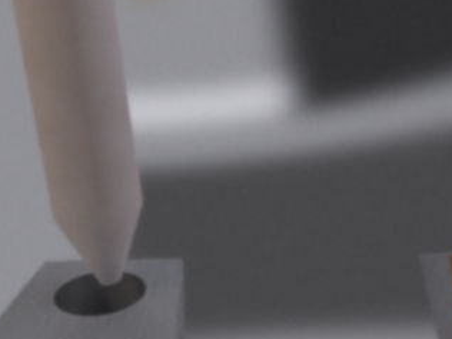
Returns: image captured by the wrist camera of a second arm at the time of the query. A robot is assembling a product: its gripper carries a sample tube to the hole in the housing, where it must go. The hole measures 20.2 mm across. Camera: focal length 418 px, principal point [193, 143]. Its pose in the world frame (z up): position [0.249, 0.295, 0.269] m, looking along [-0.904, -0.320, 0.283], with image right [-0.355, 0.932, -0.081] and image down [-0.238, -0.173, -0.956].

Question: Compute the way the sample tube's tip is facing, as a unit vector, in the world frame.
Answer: [-0.45, -0.13, -0.88]

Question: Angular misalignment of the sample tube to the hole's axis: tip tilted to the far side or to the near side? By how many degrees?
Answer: 2 degrees to the far side

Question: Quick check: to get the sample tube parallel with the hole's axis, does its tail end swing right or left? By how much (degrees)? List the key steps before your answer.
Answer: Tip at [110, 279]
50 mm back along its center line: [73, 53]
If it were straight, that would be at [98, 52]
The difference has a component of 25.7 px left
At about 5.05 px/mm, that's 25.7 / 5.05 = 5.1 mm
Its tail end leans asin(5.1 / 50) = 6° that way, so its tip points right
So: 6 degrees right

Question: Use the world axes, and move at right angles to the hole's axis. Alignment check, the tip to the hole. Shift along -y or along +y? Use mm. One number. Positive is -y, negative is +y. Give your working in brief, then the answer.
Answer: Move right ≈ -2.2 mm, along [-0.53, 0.85, 0.03]
Move to the far side ≈ -0.6 mm, along [-0.76, -0.50, 0.42]
y: -2.2 × 0.85 + -0.6 × -0.5 = -1.6 mm
So: 1.6

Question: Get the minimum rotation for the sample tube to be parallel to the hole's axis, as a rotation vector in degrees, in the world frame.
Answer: [-3, -4, 2]
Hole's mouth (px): [101, 291]
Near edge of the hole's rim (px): [101, 315]
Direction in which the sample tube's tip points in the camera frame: [0.11, 0.97, 0.20]
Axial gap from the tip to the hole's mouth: 2.2 mm
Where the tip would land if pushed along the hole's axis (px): [111, 288]
